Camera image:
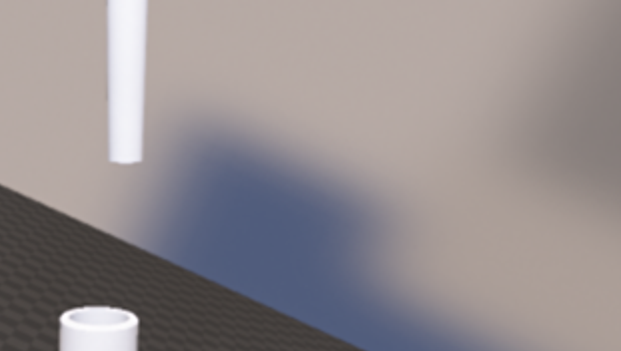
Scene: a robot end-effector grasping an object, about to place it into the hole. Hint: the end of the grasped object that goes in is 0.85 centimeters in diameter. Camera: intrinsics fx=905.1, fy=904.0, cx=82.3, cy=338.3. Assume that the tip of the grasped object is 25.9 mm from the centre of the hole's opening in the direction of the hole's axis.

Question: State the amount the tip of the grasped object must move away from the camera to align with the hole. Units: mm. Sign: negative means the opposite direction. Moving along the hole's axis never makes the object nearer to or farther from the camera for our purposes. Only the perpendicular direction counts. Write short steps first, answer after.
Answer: Tip at (125, 160), hole at (99, 317)
Gap along the axis ≈ 25.9 mm
Pushed straight in, it lands at (121, 288)
Its miss has a component of 29.4 px away from the camera
Scale that way ≈ 1.31 px/mm
Offset = 29.4 / 1.31 = 22.4 mm
So: -22.4

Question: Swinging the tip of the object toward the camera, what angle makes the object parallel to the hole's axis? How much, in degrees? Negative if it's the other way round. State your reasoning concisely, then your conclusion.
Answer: If it were straight, the object would be seen about 84° from end-on
It's seen about 85° from end-on
Its rear end leans 85 - 84 = 1° away from the camera, so its tip points toward the camera
So: -1

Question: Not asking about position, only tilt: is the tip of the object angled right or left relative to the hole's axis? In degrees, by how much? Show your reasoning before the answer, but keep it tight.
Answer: Tip at (125, 160)
20 mm back along its center line: (126, 54)
If it were straight, that would be at (127, 54)
The difference has a component of 1.5 px left
At about 5.25 px/mm, that's 1.5 / 5.25 = 0.3 mm
Its rear end leans asin(0.3 / 20) = 1° that way, so its tip points right
So: Right, 1 degree

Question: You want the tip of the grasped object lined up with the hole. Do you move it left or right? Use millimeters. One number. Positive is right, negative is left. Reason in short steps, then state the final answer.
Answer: Tip at (125, 160), hole at (99, 317)
Gap along the axis ≈ 25.9 mm
Pushed straight in, it lands at (121, 288)
Its miss has a component of 21.9 px right
Scale that way ≈ 5.17 px/mm
Offset = 21.9 / 5.17 = 4.2 mm
So: -4.2
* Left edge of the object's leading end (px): (108, 160)
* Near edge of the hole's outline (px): (98, 326)
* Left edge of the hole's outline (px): (68, 316)
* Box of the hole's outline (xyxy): [68, 309, 130, 326]
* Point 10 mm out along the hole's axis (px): (100, 263)
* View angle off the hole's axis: 74 degrees
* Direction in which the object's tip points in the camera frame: [0.00, 0.96, 0.27]
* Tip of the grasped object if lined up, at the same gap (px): (101, 173)
